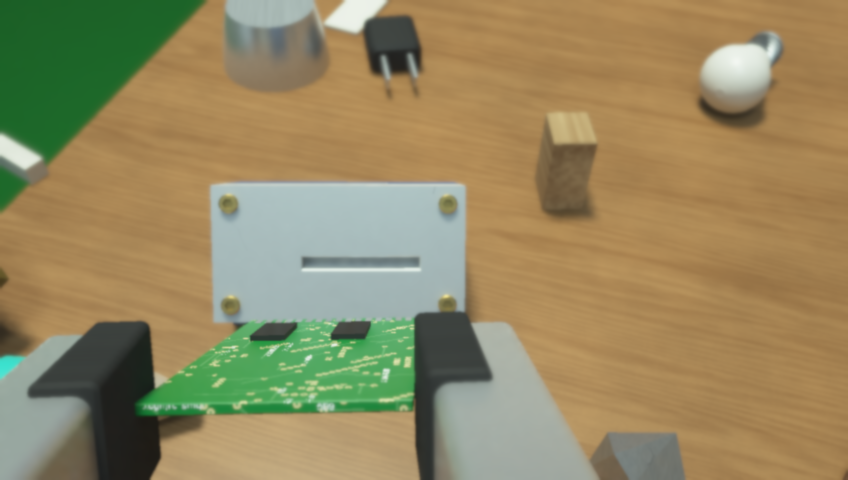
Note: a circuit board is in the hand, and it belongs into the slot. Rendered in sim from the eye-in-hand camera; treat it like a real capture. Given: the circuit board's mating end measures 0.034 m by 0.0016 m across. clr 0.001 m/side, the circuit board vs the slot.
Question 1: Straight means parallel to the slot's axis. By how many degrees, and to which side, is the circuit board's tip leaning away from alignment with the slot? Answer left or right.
2 degrees, right
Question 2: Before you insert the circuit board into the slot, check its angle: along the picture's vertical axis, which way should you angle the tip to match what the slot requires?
Up
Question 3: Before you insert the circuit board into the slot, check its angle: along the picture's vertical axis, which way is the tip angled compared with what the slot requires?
Down
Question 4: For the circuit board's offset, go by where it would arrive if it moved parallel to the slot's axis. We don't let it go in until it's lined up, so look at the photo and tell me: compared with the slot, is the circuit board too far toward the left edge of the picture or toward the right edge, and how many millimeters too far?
Toward the left edge, 1.8 mm
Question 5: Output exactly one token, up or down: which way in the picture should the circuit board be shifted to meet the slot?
up
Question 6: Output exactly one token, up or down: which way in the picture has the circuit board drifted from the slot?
down
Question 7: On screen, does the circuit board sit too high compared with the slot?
No
